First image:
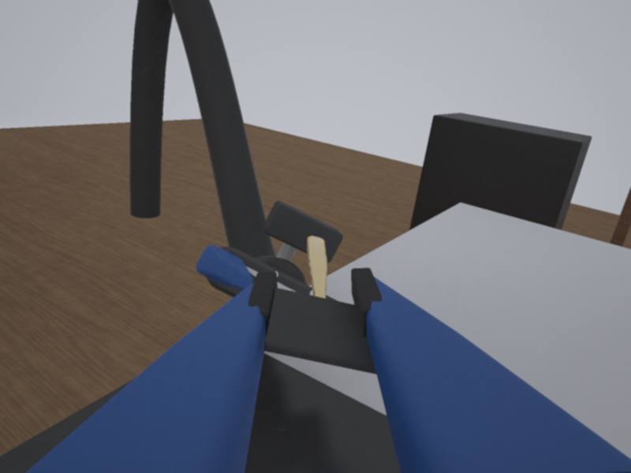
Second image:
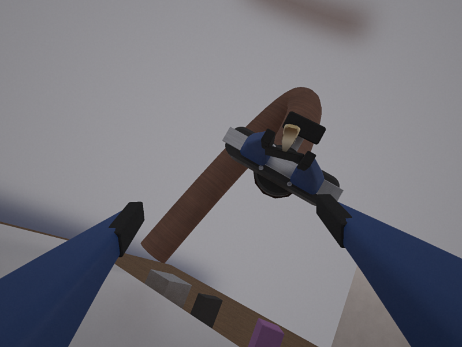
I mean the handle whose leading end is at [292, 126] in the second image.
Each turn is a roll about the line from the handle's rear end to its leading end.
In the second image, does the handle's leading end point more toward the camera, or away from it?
Toward
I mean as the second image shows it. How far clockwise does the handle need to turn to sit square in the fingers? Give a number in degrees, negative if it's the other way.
16
